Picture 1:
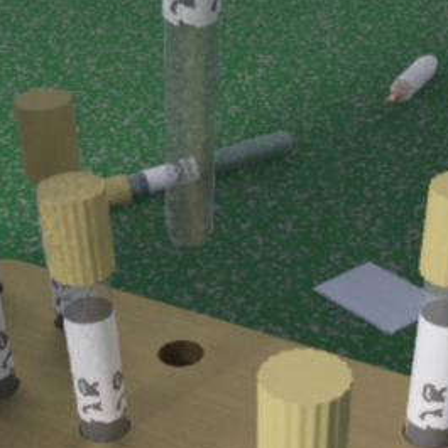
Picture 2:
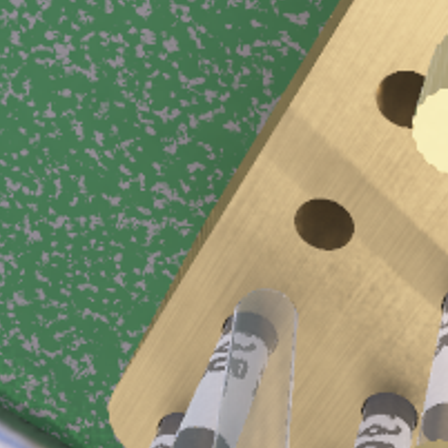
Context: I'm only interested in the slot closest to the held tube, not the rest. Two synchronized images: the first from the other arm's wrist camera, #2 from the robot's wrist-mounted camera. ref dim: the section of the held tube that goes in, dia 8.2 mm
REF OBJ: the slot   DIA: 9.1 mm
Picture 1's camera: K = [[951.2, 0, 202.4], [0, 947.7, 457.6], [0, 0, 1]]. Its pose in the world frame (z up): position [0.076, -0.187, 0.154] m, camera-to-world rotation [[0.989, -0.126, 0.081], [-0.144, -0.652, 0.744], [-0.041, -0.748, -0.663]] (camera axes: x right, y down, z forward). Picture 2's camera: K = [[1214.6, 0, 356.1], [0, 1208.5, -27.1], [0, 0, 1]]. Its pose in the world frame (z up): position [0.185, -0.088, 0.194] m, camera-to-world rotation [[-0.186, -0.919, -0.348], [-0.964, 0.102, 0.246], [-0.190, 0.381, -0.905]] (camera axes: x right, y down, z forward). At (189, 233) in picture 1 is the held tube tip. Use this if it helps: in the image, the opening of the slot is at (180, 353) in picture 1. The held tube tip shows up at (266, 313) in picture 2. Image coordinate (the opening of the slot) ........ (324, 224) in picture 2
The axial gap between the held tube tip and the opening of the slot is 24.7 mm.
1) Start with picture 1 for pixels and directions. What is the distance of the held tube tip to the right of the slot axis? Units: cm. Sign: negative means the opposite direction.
0.31
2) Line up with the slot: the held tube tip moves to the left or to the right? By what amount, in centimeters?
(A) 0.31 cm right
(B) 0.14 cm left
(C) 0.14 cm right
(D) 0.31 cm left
D
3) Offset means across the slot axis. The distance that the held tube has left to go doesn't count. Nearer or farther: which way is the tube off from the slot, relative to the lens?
Farther
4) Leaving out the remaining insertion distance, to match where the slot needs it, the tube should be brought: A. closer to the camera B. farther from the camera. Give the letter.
A
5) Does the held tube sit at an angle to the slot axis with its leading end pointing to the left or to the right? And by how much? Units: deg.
Left, 3 deg
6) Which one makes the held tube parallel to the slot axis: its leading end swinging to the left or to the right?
Right
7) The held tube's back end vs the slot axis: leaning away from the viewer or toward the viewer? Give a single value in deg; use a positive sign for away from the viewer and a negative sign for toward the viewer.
-11
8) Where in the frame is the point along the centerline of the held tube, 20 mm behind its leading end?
(190, 135)
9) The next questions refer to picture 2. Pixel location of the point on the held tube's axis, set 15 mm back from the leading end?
(257, 388)
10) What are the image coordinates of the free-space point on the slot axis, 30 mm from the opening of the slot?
(272, 360)
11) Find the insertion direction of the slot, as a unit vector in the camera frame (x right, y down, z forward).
[0.19, -0.38, 0.90]
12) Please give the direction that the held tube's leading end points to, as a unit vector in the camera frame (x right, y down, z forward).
[0.00, -0.33, 0.95]
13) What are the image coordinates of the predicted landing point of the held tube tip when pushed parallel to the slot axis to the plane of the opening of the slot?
(309, 206)
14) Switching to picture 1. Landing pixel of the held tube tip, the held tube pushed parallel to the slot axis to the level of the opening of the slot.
(196, 346)
